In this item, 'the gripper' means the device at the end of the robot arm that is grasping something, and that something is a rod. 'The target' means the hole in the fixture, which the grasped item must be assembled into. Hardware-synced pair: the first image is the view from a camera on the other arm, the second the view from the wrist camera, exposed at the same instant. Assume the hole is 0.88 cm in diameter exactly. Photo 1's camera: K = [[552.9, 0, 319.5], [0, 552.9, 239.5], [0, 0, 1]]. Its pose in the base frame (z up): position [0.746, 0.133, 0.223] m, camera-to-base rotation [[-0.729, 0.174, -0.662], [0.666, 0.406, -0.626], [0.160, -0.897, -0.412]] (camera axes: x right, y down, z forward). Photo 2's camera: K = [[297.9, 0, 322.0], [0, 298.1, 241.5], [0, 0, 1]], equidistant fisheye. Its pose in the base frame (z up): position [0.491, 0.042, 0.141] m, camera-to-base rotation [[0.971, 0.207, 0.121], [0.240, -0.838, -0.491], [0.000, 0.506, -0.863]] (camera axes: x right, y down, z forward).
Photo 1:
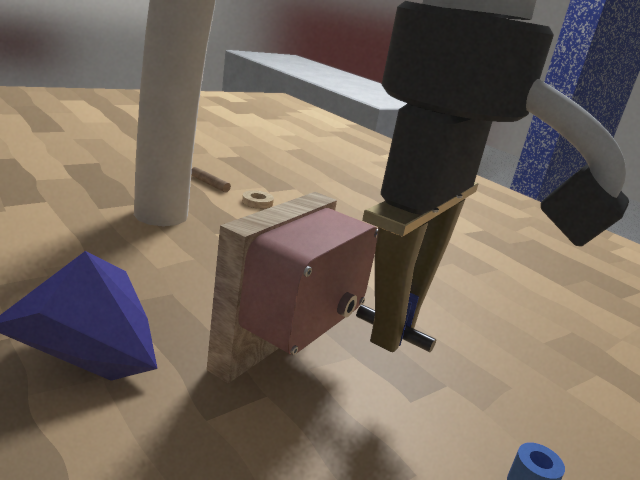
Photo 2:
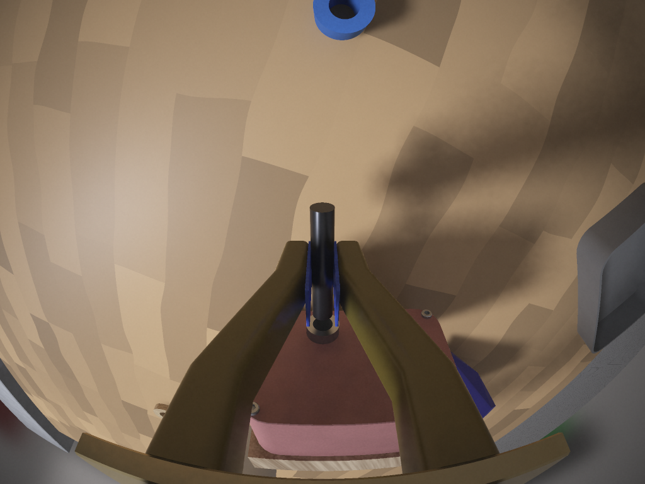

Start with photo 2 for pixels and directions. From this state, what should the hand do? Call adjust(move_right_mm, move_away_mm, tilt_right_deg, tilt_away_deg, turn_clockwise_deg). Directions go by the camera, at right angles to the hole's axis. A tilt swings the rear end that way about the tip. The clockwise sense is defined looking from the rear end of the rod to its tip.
adjust(0.1, 0.0, 0, 0, 0)
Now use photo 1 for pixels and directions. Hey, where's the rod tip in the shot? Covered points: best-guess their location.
(359, 310)
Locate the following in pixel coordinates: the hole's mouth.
(350, 306)
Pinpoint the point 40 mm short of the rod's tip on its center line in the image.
(419, 339)
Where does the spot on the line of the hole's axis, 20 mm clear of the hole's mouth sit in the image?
(379, 320)
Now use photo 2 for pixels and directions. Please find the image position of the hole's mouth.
(322, 323)
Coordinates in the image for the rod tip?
(322, 313)
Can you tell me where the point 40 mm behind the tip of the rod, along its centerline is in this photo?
(322, 230)
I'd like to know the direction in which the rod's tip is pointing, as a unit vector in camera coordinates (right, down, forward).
[0.00, 0.86, 0.51]
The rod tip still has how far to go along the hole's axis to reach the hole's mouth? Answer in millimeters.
6.4 mm
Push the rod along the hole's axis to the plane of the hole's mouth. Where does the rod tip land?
(322, 323)
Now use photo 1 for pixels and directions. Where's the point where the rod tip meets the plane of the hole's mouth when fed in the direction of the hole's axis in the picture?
(351, 306)
